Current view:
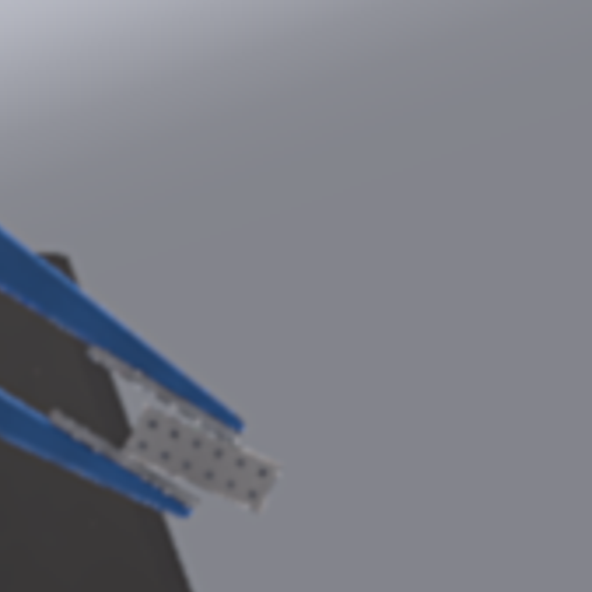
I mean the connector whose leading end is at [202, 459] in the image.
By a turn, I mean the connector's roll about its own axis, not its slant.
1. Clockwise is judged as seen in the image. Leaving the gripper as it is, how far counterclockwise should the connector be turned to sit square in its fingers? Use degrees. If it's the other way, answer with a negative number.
-7.8

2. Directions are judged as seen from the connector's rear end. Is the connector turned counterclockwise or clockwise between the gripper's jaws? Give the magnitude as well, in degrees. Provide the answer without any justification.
Clockwise, 7.8 degrees

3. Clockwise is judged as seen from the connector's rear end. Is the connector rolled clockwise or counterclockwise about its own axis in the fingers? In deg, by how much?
Clockwise, 7.8 degrees

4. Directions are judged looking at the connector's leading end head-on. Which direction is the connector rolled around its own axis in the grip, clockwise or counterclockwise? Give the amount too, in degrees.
Counterclockwise, 7.8 degrees
